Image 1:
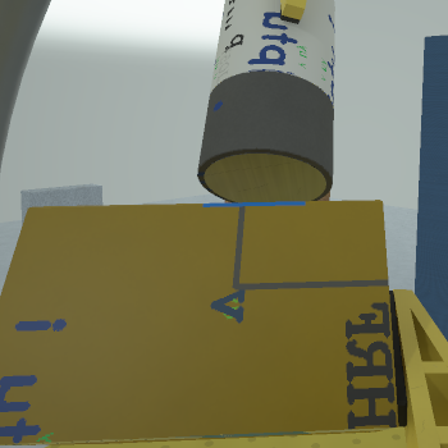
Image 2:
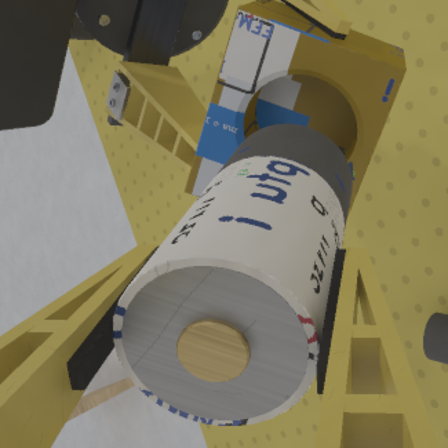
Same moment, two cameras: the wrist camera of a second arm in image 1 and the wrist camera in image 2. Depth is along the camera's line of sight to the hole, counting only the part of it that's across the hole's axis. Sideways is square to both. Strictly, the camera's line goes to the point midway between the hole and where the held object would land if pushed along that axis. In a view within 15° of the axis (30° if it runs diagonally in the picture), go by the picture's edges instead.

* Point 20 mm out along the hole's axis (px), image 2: [286, 157]
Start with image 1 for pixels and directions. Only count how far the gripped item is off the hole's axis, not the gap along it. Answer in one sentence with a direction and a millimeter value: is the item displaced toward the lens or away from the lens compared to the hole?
It is displaced 1.9 mm away from the lens.
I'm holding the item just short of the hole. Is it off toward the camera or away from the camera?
It's off away from the camera.
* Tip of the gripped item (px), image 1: [266, 183]
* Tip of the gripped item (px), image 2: [291, 181]
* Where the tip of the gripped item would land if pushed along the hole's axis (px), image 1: [261, 258]
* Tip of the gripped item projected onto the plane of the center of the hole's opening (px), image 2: [302, 155]
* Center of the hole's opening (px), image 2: [299, 132]
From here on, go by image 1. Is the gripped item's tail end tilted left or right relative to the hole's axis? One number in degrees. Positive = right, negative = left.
+1.2
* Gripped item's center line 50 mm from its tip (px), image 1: [279, 31]
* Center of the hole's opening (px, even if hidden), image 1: [230, 254]
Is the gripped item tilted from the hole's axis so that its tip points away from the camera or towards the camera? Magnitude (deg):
Away, 1.0 degrees
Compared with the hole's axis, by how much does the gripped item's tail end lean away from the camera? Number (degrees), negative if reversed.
-1.0
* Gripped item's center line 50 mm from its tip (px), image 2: [235, 302]
